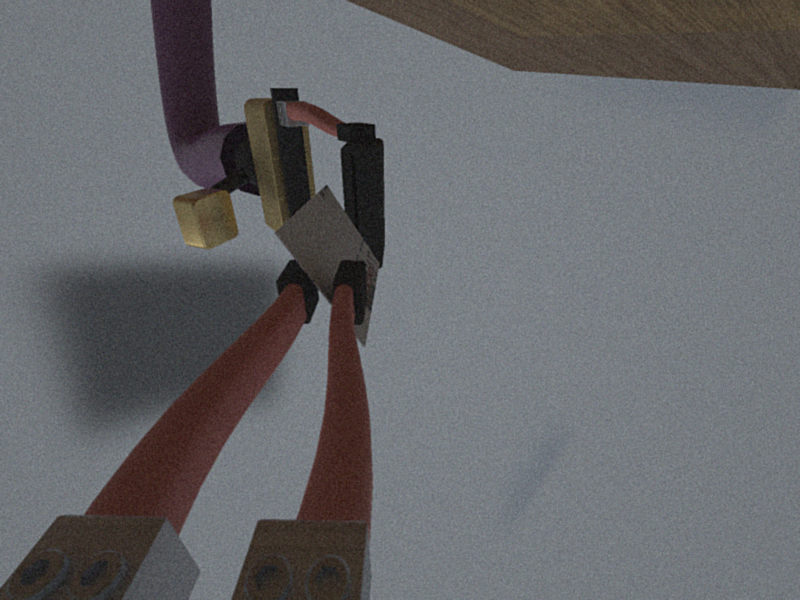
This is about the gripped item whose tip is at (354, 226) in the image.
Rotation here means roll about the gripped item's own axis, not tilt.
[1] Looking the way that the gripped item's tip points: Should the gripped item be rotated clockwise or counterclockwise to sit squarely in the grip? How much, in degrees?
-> 31° clockwise
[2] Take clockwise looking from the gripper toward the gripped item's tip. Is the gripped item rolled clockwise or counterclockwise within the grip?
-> counterclockwise
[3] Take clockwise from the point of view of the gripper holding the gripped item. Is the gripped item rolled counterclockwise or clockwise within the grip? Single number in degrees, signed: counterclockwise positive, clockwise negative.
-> +31
